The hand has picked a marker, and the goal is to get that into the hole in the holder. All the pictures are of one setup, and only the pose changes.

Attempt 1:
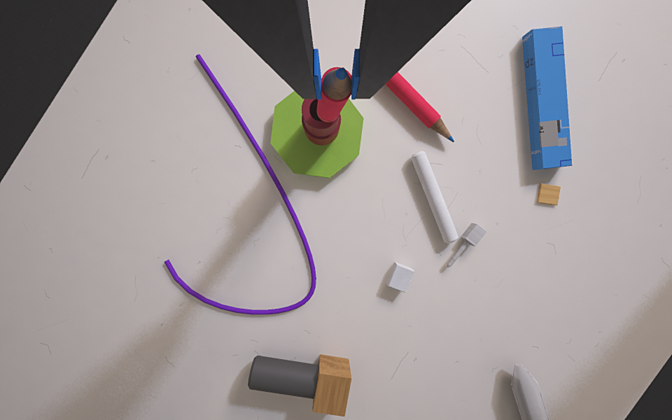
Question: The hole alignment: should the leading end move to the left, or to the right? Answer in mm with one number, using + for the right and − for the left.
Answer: -4.5
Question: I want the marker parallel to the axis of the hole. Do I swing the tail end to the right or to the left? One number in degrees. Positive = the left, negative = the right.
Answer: 2.6
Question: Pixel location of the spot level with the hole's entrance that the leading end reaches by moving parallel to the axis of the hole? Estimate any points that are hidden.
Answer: (327, 112)

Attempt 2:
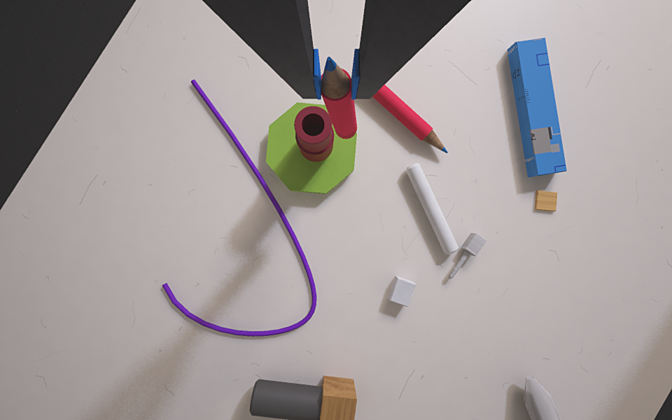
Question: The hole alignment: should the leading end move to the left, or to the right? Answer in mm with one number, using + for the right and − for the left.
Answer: -21.5
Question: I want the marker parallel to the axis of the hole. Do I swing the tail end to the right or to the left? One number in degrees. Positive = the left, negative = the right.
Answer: -6.9
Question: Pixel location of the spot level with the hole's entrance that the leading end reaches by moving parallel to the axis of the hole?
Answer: (345, 130)
